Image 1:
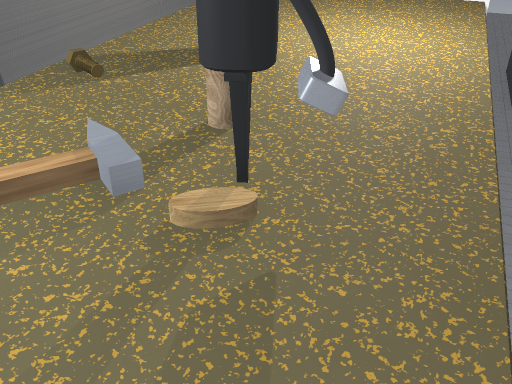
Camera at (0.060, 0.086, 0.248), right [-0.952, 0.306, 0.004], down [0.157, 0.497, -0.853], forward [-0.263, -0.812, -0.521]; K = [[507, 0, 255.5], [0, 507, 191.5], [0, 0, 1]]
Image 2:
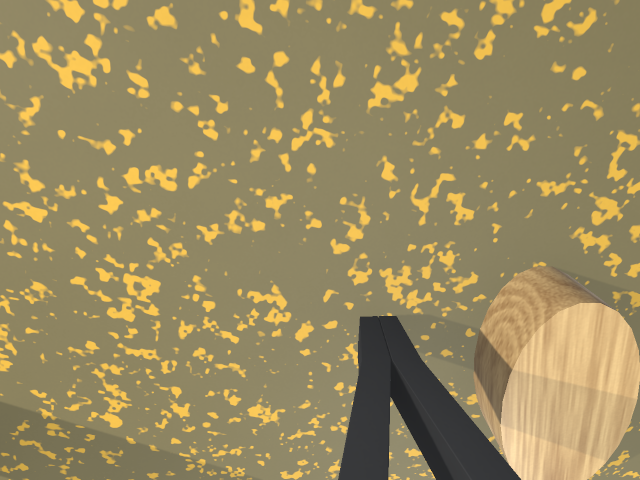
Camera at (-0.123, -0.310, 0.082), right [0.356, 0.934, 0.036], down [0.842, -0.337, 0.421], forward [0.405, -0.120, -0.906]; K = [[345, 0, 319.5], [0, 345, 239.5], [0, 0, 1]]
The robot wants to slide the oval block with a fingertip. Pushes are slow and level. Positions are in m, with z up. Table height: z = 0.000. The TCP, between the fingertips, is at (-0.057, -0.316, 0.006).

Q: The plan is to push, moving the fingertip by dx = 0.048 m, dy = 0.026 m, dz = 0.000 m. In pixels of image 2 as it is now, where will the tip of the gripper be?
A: (495, 414)

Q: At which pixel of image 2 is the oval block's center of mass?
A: (548, 388)

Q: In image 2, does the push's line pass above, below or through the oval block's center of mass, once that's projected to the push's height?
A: Below it

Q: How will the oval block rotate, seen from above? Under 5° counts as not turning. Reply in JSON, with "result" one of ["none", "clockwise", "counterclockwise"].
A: {"result": "counterclockwise"}

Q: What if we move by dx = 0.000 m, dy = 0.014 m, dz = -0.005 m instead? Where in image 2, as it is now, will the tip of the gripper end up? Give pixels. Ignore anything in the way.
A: (421, 305)
